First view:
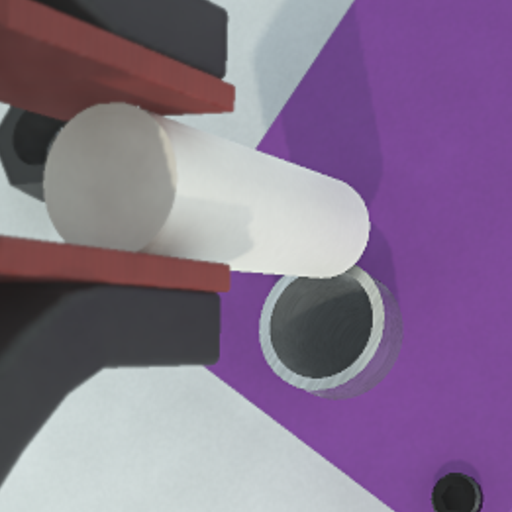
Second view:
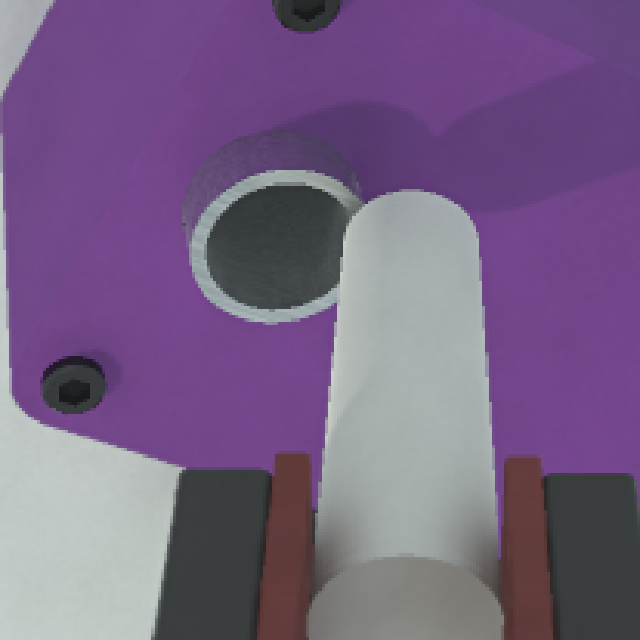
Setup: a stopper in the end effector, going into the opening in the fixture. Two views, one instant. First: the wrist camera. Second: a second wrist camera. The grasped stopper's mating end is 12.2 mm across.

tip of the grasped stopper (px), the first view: (323, 228)
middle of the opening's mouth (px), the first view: (320, 323)
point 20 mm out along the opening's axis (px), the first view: (241, 278)
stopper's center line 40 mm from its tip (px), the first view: (132, 186)
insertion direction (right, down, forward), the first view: [0.37, 0.22, 0.90]
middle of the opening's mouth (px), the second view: (282, 247)
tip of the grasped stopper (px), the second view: (411, 246)
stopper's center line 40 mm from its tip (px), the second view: (406, 589)
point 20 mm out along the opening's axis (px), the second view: (319, 395)
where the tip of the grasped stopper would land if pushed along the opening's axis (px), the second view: (406, 233)
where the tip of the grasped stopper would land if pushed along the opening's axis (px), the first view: (329, 233)
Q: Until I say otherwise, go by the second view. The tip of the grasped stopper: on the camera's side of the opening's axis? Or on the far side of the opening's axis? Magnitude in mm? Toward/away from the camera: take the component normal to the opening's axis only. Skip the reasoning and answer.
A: far side, 2.4 mm
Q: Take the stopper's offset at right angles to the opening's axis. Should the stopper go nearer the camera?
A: Yes
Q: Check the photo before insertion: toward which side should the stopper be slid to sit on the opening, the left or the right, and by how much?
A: The left, 10.5 mm
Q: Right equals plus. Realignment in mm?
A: -10.5 mm
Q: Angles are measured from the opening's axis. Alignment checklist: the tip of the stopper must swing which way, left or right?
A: left
